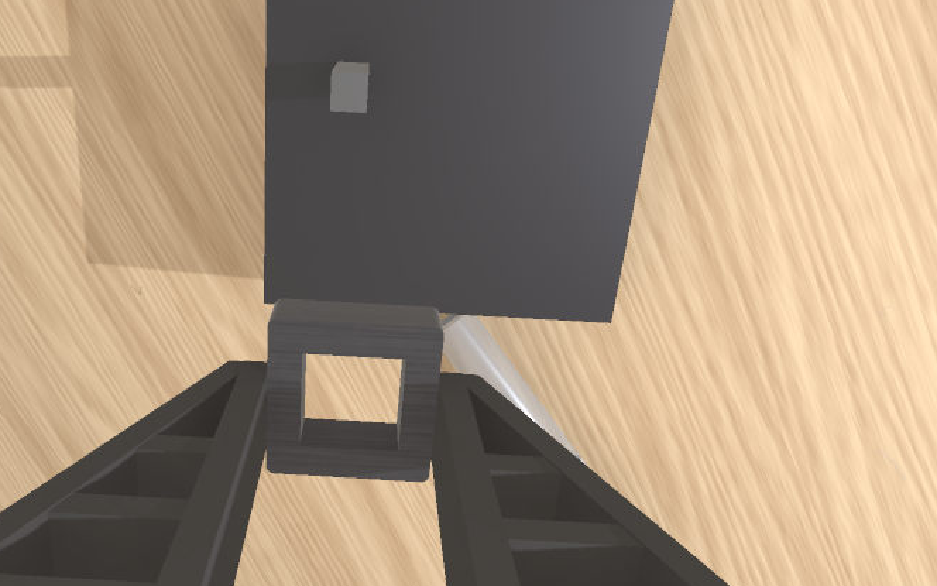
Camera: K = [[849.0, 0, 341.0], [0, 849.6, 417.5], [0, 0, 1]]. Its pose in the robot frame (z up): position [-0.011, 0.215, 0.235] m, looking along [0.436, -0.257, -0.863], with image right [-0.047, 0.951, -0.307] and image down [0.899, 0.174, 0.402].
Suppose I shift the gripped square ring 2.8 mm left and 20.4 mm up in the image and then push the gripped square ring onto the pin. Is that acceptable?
Yes. It's already straight, so go ahead.

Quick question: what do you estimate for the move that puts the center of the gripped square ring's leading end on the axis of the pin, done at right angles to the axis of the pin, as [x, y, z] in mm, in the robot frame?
[-20.2, -3.6, 1.0]

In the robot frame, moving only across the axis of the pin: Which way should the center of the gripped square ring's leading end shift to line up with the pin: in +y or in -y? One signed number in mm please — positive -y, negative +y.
+3.6

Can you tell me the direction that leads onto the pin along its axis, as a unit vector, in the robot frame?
[0.00, -0.28, -0.96]

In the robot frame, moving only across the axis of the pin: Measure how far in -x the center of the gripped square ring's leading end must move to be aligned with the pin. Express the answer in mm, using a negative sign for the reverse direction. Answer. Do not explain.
+20.2
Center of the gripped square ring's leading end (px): (352, 378)
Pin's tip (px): (349, 92)
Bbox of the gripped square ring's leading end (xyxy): [272, 297, 440, 452]
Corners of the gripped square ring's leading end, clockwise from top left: (274, 297), (440, 306), (425, 452), (272, 443)
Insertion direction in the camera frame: [0.03, -0.43, 0.90]
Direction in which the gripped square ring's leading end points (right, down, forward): [0.03, -0.43, 0.90]
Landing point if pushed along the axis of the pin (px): (362, 201)
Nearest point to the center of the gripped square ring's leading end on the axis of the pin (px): (324, 177)
